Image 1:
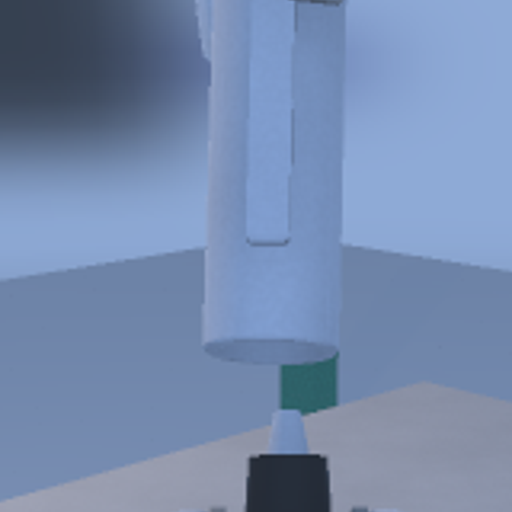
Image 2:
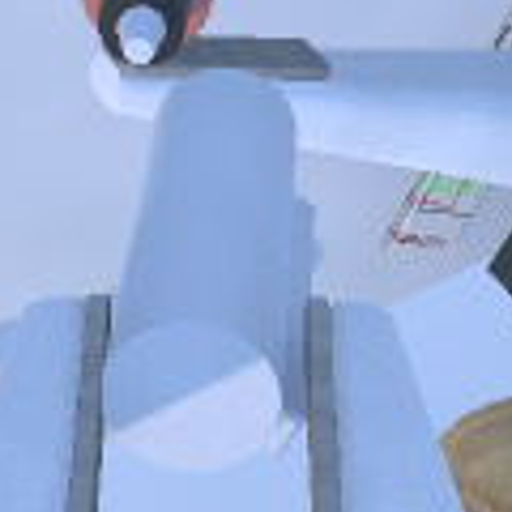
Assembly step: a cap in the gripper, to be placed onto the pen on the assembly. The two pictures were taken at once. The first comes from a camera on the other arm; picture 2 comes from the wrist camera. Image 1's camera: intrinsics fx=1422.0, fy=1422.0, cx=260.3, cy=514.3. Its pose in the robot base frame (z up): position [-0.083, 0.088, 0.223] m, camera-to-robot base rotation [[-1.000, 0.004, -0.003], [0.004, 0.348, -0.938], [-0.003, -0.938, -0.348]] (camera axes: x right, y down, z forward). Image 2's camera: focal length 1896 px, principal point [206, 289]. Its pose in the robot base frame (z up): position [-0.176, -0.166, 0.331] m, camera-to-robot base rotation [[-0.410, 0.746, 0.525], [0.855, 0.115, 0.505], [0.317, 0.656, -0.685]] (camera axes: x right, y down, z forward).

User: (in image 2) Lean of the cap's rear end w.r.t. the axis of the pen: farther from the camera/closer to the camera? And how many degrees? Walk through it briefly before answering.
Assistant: If it were straight, the cap would be seen about 29° from end-on
It's seen about 27° from end-on
Its rear end leans 29 - 27 = 2° closer to the camera, so its leading end points farther from the camera
Answer: closer, 2°
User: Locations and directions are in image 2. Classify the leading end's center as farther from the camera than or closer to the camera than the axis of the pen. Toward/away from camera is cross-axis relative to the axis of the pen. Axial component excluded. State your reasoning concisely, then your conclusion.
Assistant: Image 2: leading end at [225, 132], pen at [138, 51]
Image 1: leading end at [270, 352], pen at [287, 411]
Let g be the gap along the axis, d the offset away from image 2's camera, and s the offset to the right in image 2
s ≈ 10.0 mm
In image 2 it looks 6.9 mm out along the axis: 0.46 g + 0.89 d - 0.05 s = 6.9
In image 1 it looks 6.5 mm out along the axis: 0.99 g + 0.04 d + 0.11 s = 6.5
Solving: g = 5.2 mm, d = 5.6 mm
Answer: farther
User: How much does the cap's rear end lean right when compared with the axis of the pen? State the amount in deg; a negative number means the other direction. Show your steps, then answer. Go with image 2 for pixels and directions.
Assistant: Leading end at [225, 132]
30 mm back along its center line: [205, 280]
If it were straight, that would be at [215, 293]
The difference has a component of 11.5 px left
At about 10.93 px/mm, that's 11.5 / 10.93 = 1.1 mm
Its rear end leans asin(1.1 / 30) = 2° that way, so its leading end points right
Answer: -2
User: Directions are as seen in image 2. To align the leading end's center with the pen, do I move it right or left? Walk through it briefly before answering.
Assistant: Leading end at [225, 132], pen at [138, 51]
Gap along the axis ≈ 5.3 mm
Pushed straight on, it lands at [226, 107]
Its miss has a component of 93.9 px right
Scale that way ≈ 9.43 px/mm
Offset = 93.9 / 9.43 = 10.0 mm
Answer: left
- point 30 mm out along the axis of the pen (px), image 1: [286, 160]
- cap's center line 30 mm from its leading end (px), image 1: [277, 88]
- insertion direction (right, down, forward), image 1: [0.00, 1.00, -0.04]
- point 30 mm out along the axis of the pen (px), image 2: [116, 200]
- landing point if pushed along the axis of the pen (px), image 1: [271, 399]
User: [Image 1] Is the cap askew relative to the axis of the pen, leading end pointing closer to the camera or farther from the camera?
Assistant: closer
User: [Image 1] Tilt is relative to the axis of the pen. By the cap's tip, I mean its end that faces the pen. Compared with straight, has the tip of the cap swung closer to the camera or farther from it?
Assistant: closer
